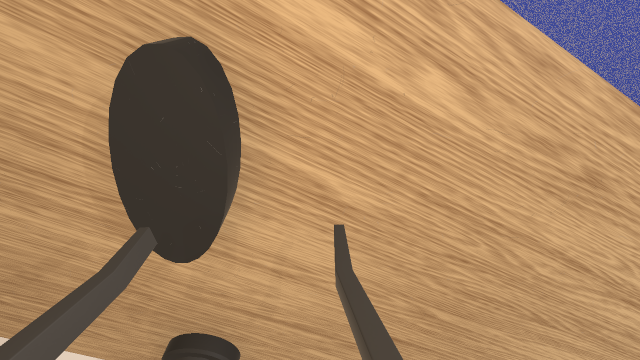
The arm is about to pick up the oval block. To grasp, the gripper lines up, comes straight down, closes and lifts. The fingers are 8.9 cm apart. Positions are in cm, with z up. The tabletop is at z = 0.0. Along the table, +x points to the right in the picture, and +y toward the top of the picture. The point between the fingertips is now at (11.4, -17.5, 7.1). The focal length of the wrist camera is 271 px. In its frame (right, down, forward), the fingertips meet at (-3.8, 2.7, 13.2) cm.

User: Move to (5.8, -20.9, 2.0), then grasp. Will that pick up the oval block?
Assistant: Yes

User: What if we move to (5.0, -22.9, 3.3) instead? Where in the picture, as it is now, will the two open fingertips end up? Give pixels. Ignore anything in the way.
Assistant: (118, 251) and (240, 249)

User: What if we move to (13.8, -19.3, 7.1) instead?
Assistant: (209, 260) and (379, 258)
